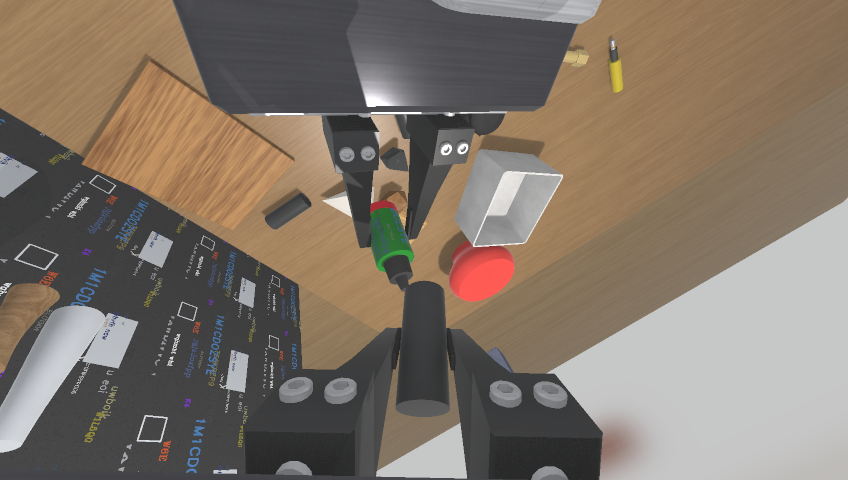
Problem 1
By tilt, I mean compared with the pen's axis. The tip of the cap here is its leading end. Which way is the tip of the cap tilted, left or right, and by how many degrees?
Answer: Right, 18 degrees
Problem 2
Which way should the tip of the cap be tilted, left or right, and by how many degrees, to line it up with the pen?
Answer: Left, 18 degrees
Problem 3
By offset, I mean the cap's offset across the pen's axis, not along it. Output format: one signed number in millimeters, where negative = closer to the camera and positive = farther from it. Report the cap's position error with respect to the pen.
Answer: -18
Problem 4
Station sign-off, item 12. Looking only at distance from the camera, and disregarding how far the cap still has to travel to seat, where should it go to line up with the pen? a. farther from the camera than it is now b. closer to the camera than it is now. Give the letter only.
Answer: a
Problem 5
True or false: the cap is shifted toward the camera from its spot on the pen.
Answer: True
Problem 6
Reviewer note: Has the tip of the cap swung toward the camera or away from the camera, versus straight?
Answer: The tip has swung 17° away from the camera.
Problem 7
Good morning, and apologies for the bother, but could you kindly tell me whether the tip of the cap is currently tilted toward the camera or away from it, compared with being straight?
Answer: Away
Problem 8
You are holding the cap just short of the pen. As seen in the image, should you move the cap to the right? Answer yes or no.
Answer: No
